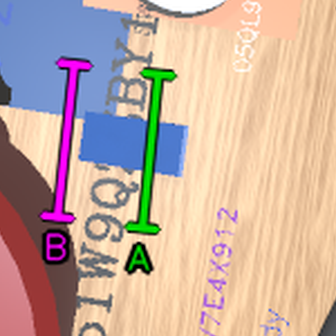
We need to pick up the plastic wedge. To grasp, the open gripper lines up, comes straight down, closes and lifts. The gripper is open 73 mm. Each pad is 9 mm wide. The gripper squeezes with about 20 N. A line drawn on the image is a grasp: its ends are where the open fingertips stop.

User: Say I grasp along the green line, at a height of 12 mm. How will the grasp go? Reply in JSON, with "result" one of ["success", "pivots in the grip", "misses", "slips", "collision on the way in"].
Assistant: {"result": "success"}
